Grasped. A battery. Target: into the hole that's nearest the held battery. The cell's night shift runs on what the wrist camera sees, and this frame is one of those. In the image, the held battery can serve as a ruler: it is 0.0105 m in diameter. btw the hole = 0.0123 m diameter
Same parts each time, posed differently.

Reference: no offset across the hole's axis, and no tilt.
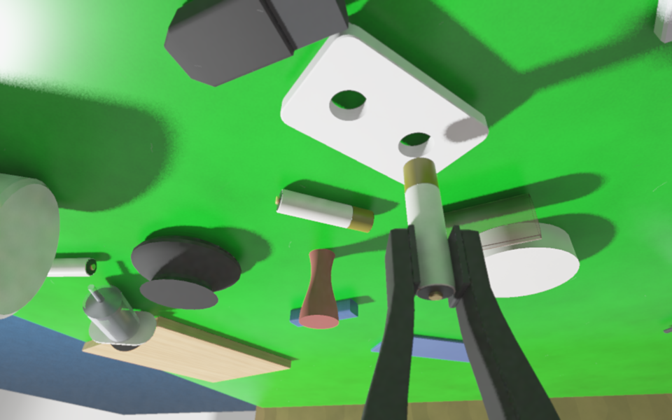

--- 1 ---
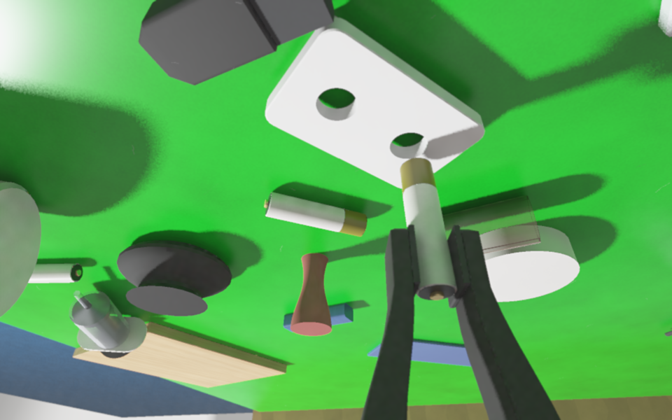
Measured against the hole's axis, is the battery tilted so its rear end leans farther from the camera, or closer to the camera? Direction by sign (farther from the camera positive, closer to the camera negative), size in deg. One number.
0
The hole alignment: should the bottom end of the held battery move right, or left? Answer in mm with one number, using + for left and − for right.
1
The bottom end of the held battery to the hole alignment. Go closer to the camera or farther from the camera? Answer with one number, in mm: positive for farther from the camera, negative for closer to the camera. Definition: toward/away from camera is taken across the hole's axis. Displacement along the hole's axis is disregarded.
-5
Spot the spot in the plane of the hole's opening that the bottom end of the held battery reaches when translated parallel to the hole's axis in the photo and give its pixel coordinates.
[414, 156]

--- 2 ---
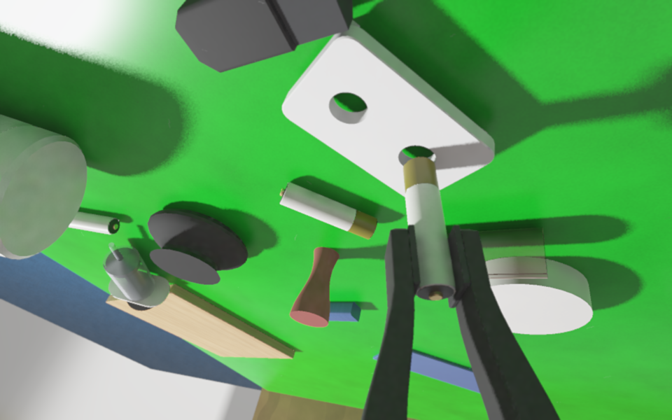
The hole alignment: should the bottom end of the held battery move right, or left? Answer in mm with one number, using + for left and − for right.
1
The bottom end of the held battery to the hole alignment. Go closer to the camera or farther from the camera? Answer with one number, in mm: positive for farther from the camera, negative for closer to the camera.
-1
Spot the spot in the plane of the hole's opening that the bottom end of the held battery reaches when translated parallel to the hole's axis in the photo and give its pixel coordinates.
[419, 161]

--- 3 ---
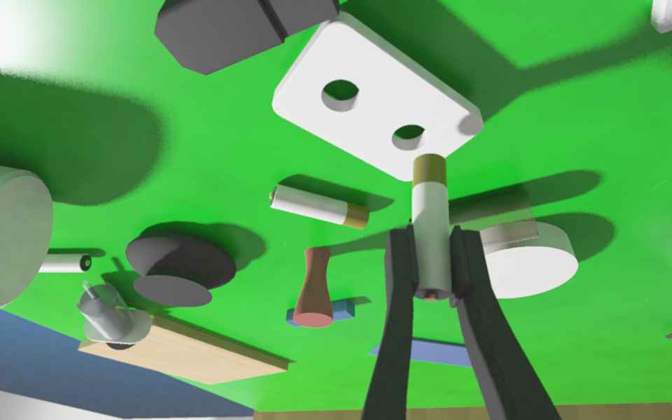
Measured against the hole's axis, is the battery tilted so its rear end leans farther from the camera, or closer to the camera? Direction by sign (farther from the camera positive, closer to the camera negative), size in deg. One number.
5
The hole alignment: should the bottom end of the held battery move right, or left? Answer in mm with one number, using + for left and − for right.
5
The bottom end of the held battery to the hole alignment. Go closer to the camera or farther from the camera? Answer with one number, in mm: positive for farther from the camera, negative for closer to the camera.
-1
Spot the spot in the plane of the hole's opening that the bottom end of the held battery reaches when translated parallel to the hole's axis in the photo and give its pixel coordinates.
[426, 138]

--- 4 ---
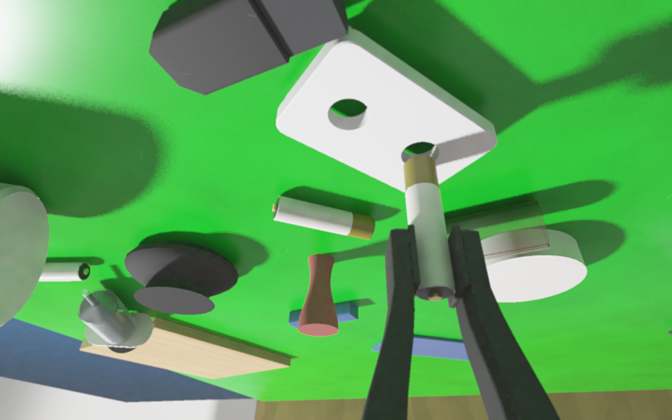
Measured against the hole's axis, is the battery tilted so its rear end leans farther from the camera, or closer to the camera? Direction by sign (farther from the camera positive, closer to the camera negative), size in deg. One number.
0
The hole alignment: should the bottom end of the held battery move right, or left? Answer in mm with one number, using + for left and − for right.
-1
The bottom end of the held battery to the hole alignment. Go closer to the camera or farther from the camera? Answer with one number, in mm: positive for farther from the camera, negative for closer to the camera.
-3
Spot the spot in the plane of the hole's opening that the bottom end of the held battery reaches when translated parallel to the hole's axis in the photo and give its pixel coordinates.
[418, 160]
